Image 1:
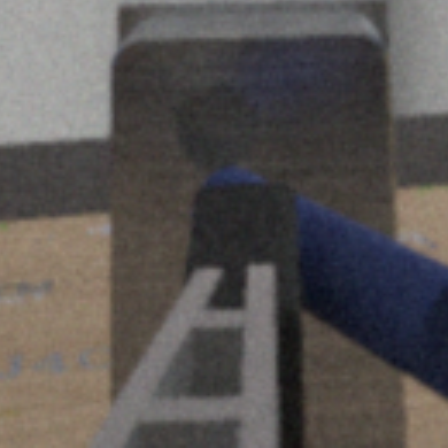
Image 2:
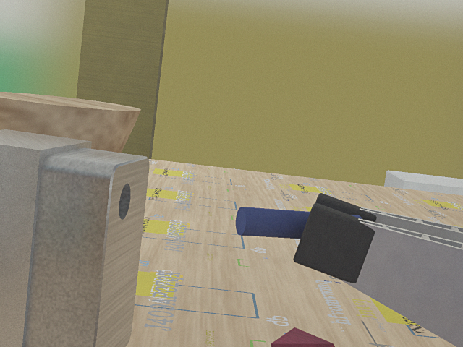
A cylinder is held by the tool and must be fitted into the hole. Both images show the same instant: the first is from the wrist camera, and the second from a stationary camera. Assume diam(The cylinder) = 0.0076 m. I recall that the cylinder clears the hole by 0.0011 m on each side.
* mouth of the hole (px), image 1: (215, 127)
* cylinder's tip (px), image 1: (228, 211)
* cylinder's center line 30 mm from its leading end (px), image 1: (422, 316)
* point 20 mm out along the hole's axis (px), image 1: (205, 169)
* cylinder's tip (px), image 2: (240, 221)
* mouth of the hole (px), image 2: (124, 201)
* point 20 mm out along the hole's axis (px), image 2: (197, 212)
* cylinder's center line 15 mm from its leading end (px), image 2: (292, 224)
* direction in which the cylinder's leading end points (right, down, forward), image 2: [-0.93, -0.08, -0.35]
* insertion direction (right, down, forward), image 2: [-0.98, -0.14, 0.16]
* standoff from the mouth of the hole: 31.1 mm
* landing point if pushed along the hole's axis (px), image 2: (127, 203)
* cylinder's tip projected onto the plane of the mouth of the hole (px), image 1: (238, 135)
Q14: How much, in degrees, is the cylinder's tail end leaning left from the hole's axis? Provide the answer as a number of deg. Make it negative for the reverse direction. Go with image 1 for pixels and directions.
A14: -30
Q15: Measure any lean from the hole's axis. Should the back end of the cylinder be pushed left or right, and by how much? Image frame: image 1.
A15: Left, 30°
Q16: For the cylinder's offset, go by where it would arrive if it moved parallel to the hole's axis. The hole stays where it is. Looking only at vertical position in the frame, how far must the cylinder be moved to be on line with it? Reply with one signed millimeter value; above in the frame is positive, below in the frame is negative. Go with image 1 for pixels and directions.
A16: +1.0 mm
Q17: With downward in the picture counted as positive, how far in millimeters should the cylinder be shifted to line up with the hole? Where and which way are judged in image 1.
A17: -1.0 mm
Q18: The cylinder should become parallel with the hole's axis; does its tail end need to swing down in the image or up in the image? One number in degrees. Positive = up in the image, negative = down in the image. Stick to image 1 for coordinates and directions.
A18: 0
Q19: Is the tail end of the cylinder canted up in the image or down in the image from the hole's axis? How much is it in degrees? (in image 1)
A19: 0 degrees
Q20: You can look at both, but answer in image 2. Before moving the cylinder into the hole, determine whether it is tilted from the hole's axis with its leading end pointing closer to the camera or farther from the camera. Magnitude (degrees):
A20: closer, 29 degrees
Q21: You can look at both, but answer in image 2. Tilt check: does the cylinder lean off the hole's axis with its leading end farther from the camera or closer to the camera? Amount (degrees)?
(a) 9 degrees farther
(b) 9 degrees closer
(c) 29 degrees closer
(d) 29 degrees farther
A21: c
